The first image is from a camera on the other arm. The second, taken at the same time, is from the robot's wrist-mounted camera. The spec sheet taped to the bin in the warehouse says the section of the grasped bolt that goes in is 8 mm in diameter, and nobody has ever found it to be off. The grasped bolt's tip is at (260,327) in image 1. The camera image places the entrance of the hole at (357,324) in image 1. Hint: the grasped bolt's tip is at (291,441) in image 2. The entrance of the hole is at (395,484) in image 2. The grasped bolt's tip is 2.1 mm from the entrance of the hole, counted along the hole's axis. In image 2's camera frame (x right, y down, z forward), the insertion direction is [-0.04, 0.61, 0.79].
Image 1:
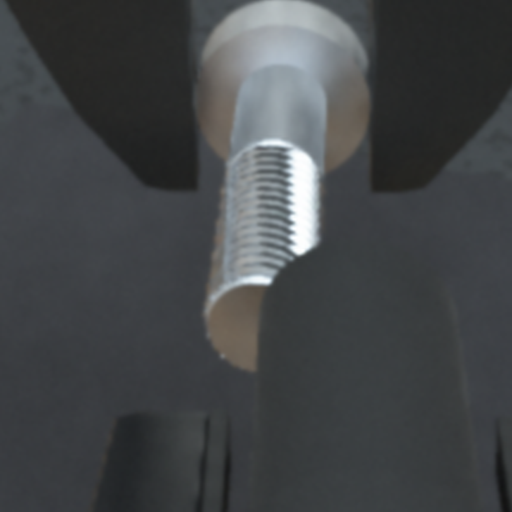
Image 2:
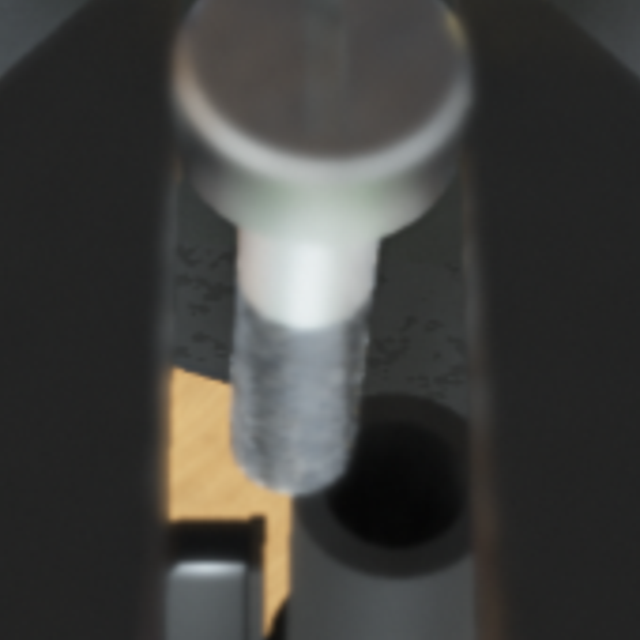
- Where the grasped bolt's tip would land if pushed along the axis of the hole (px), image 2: (291,458)
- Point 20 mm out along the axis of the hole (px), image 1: (351,172)
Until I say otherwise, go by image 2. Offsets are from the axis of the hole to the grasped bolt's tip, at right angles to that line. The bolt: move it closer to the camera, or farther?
Closer
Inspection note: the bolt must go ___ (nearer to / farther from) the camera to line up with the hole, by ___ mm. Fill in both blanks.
Nearer to, 1.4 mm
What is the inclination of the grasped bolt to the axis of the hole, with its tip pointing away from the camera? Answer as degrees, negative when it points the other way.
0
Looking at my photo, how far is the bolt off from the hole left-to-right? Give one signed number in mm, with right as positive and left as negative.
-6.7 mm
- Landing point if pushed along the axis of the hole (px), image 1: (259,345)
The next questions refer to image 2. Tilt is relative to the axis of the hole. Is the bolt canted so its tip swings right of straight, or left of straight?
Left
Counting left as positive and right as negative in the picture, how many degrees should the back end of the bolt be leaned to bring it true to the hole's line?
2°
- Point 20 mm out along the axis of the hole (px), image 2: (411,311)
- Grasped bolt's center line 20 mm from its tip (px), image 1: (274,179)
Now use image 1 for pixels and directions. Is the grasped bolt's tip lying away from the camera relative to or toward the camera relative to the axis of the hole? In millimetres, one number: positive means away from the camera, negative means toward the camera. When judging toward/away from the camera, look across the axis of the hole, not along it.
1.9
